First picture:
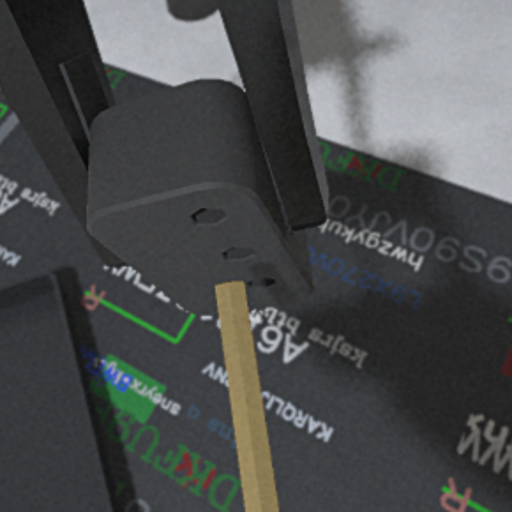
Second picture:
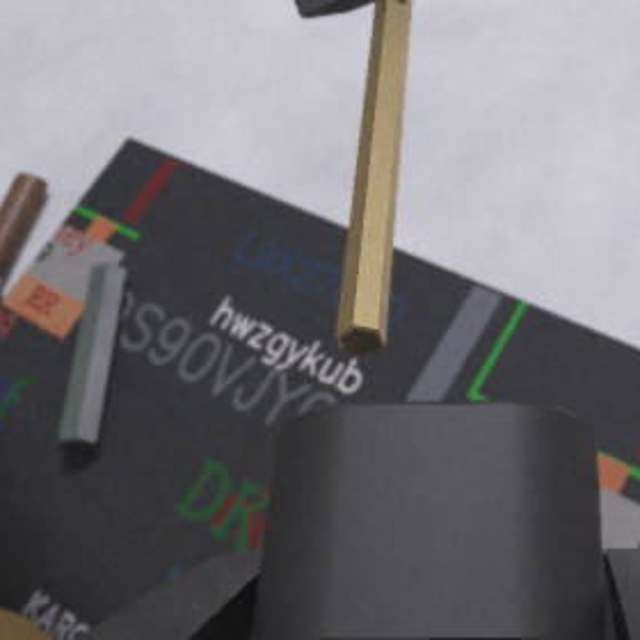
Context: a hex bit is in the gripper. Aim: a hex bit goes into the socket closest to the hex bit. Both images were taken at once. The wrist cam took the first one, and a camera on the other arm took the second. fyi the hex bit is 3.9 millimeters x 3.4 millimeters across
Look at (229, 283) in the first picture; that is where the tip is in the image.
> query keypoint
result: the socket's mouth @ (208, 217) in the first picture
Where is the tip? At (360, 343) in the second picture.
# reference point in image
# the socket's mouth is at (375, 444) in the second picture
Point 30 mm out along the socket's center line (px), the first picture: (224, 476)
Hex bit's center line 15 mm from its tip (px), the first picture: (249, 416)
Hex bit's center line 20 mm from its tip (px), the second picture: (377, 167)
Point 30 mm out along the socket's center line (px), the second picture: (398, 124)
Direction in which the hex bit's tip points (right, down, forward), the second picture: [0.00, 0.62, -0.79]
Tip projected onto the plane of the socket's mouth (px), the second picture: (351, 450)
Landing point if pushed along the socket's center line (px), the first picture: (224, 217)
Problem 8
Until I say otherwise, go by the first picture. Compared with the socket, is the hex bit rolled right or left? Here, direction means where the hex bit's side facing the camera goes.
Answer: Right
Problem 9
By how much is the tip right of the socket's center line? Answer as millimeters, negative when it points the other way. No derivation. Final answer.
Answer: +2.0
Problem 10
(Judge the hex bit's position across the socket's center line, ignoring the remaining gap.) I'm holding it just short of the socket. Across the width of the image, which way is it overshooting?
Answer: To the right.
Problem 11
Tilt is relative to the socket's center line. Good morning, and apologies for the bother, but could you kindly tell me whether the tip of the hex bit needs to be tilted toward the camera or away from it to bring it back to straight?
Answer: Away
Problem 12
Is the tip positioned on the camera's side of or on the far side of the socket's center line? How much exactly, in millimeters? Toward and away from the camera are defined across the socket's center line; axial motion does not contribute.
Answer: 0.3 mm to the far side
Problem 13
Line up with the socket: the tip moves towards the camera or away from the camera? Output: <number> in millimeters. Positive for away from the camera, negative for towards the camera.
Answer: -0.3
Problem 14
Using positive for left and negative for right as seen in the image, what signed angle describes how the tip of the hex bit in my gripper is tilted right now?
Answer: 4°
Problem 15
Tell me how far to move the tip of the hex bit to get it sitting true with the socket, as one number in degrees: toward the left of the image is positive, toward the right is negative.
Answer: -4°
